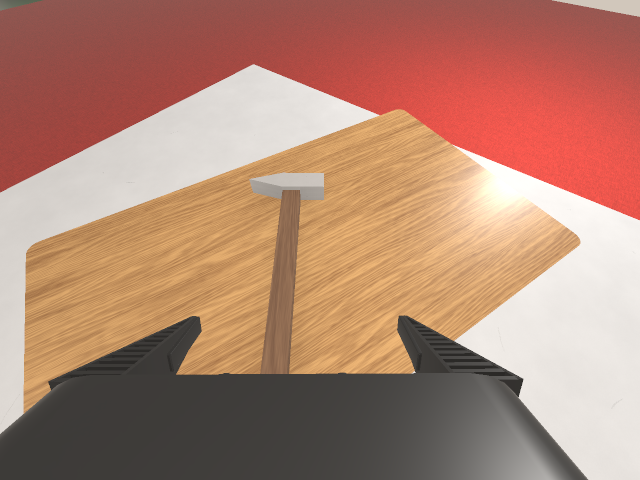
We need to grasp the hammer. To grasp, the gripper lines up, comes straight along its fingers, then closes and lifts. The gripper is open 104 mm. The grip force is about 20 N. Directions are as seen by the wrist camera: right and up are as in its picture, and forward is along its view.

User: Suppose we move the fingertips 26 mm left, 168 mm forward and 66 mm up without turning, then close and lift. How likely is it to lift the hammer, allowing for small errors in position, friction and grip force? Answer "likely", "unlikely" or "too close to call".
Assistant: likely
